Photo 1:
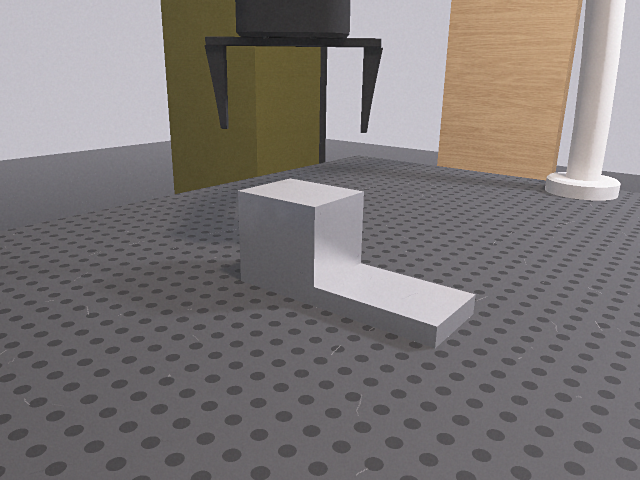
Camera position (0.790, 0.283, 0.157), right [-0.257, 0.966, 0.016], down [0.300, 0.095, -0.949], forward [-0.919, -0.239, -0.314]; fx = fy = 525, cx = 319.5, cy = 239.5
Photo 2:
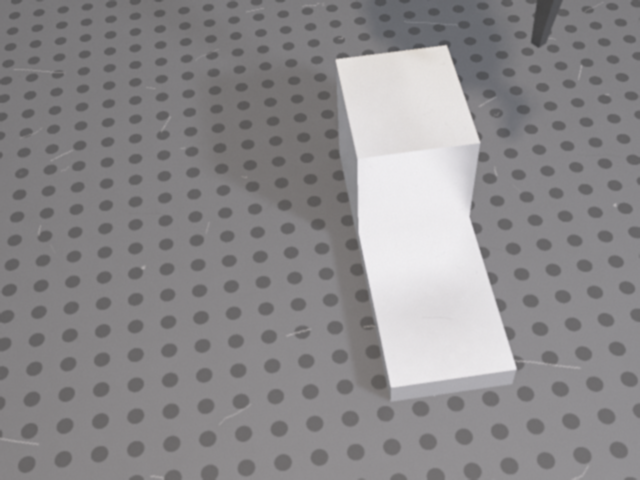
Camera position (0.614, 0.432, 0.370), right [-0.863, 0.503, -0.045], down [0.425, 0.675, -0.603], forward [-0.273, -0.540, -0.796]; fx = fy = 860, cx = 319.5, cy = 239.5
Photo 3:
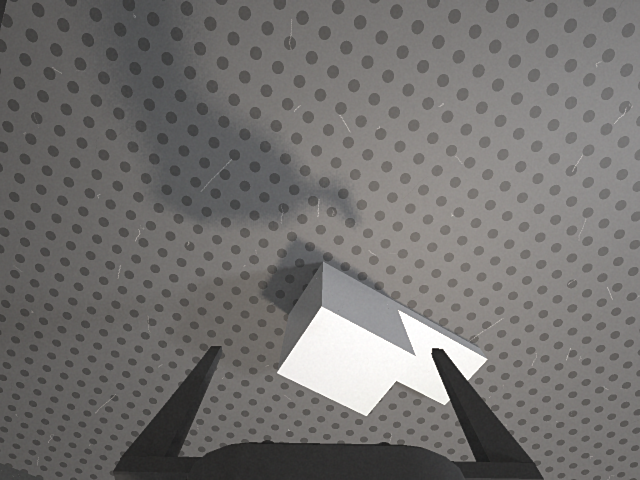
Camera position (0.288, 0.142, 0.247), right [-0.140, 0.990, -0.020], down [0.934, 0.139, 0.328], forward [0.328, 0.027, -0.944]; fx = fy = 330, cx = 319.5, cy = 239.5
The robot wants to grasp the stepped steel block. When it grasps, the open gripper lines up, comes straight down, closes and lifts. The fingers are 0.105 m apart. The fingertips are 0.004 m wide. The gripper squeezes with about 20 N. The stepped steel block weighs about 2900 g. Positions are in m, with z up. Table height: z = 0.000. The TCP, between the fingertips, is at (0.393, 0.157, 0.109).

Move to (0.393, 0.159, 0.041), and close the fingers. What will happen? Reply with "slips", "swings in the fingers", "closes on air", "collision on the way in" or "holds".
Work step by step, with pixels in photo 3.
Open fingertips: (254, 286) and (405, 287)
Their height above the table: 0.041 m
Way in: clear.
The fingers overlap it by 0.029 m from their tips.
They meet a corner or a slope.
That's too steep for friction to hold.
Answer: slips

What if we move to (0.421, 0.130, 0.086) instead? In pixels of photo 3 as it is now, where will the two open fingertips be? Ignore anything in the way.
(186, 357) and (363, 359)

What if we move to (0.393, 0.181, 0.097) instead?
(273, 340) and (469, 342)

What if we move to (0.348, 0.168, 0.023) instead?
(277, 220) and (426, 221)

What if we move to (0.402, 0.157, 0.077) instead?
(237, 327) and (412, 328)

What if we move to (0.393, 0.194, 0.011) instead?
(306, 275) and (440, 276)

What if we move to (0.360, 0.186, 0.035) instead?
(299, 245) and (453, 246)

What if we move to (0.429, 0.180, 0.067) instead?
(274, 357) and (433, 359)

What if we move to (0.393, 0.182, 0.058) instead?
(283, 303) and (445, 305)
